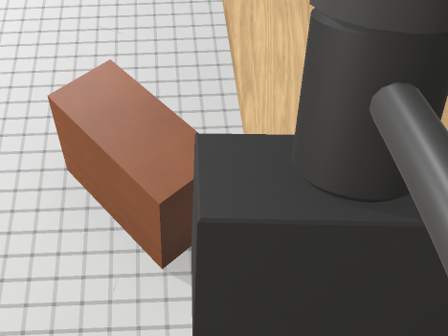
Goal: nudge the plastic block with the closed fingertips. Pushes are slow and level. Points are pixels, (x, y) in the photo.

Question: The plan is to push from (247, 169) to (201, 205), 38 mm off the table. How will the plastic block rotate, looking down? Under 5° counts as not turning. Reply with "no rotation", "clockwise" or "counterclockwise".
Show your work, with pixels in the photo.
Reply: In the photo, it goes mostly left.
The center of mass is at (136, 163).
The push's line passes below the center of mass.
Pushing left, below the center of mass, turns it clockwise.
Answer: clockwise
